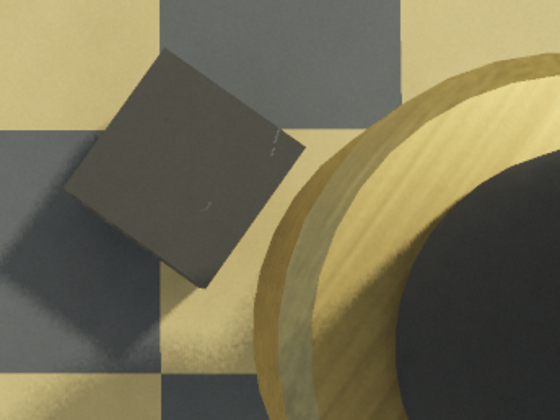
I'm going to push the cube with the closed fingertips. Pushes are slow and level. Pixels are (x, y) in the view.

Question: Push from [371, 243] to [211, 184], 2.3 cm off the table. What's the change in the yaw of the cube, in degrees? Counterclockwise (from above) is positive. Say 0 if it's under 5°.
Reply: 0
